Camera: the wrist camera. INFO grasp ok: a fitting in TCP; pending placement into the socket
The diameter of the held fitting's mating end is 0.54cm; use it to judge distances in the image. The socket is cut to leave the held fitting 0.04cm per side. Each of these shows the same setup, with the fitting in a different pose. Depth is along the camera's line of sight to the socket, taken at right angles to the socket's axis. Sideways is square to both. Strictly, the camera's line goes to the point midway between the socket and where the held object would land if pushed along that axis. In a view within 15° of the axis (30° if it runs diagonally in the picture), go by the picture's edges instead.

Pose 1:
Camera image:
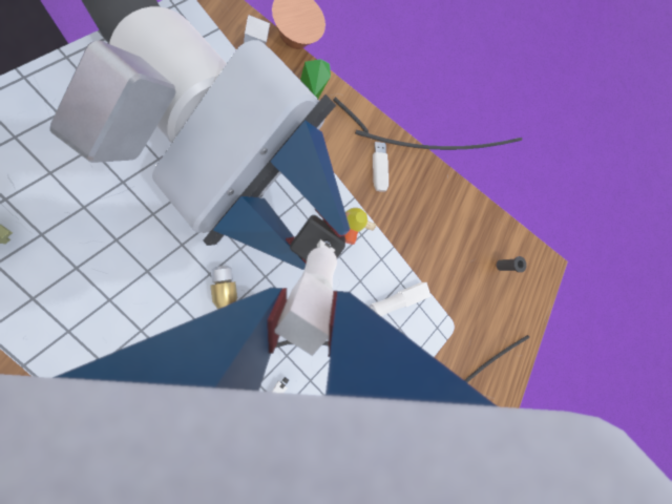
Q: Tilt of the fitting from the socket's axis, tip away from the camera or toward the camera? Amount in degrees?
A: 0°

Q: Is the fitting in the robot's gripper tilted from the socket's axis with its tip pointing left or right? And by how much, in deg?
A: Right, 1°

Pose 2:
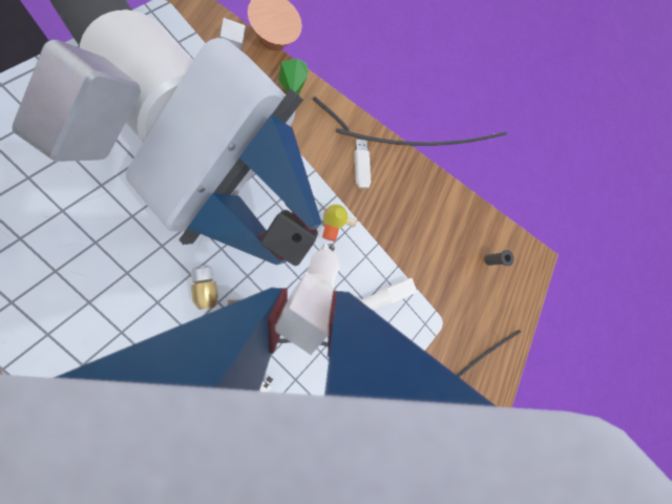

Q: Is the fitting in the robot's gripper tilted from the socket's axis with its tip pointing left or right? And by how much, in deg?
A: Right, 2°

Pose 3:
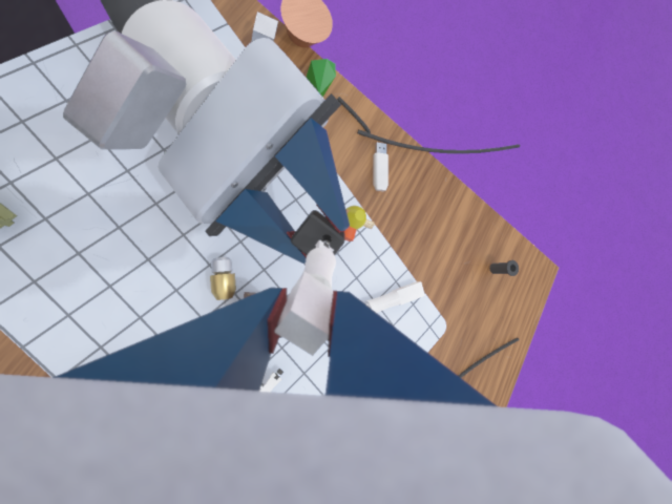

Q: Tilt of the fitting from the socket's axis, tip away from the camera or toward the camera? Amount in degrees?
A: 0°

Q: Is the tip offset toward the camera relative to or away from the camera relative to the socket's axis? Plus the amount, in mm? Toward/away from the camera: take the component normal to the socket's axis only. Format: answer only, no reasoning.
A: Away, 1.3 mm

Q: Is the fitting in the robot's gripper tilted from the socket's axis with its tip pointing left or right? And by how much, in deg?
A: 0°
